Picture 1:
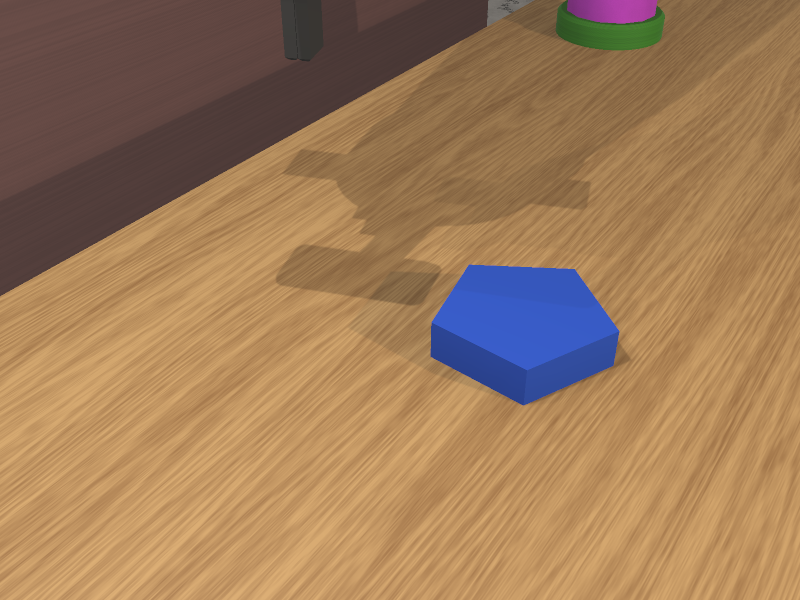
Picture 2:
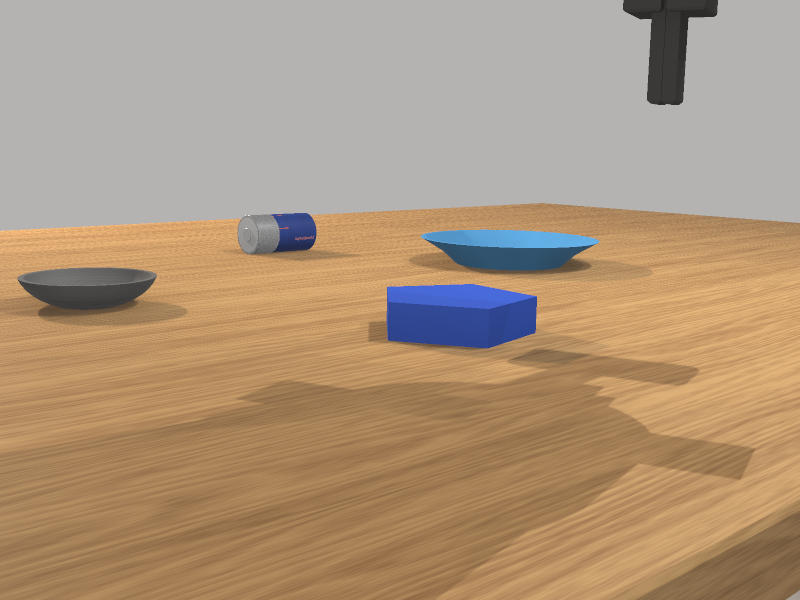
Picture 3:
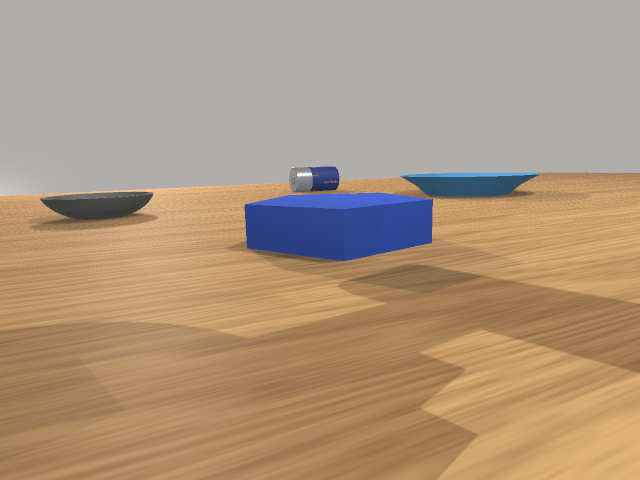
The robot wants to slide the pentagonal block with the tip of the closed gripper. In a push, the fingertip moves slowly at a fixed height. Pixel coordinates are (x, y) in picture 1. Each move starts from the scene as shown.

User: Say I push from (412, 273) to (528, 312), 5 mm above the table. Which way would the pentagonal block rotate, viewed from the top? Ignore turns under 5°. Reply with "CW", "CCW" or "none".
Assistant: CW

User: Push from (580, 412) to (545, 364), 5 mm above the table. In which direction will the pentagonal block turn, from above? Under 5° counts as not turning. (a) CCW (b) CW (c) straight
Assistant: c

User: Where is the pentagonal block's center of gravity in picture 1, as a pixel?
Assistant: (522, 326)

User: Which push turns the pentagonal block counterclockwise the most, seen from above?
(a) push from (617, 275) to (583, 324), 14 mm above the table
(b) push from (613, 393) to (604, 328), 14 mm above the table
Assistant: (b)
